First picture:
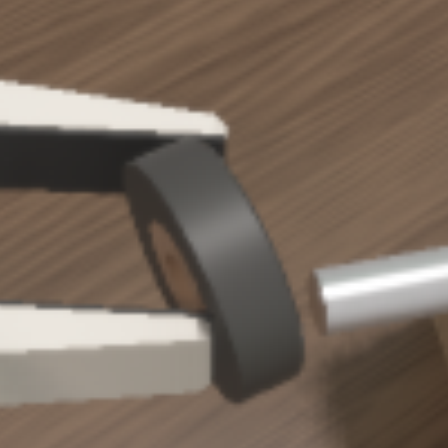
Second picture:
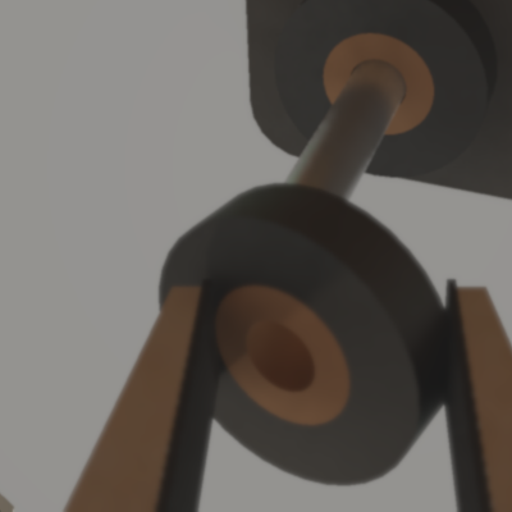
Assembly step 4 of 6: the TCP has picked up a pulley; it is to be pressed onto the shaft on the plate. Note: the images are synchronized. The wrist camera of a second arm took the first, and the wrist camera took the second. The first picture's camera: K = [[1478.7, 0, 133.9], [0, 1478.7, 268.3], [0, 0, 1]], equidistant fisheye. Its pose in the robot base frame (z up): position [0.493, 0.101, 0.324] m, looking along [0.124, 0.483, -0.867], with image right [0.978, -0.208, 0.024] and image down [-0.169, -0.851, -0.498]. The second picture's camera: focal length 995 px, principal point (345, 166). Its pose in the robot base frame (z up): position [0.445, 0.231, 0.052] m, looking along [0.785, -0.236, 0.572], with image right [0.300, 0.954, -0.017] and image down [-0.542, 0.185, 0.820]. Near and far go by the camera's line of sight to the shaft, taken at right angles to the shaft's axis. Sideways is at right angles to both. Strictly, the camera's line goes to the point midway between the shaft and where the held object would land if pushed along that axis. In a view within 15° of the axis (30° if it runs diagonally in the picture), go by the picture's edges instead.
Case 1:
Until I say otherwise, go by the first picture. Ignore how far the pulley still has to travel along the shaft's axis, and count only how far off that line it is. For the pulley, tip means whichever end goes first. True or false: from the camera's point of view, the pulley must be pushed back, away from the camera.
False

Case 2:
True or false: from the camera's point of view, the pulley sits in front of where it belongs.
False

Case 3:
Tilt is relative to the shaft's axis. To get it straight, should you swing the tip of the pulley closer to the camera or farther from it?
closer

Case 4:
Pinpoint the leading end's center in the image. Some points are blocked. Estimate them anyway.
(244, 255)

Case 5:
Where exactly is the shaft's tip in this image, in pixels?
(317, 303)

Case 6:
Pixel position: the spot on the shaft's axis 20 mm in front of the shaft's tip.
(182, 327)

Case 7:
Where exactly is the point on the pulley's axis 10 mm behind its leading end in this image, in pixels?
(182, 284)

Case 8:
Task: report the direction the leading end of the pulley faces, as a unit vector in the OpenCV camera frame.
[0.90, -0.41, 0.16]

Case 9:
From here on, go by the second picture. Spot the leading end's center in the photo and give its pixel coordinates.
(324, 313)

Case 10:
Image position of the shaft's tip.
(288, 240)

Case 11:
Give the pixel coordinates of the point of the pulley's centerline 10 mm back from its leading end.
(280, 356)

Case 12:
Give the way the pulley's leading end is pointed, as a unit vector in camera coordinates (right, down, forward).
[0.52, -0.41, 0.76]

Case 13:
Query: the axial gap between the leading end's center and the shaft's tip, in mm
9.2 mm

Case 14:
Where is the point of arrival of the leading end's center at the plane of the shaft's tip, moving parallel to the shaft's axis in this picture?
(345, 269)

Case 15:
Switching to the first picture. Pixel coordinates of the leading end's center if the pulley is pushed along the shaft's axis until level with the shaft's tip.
(304, 245)
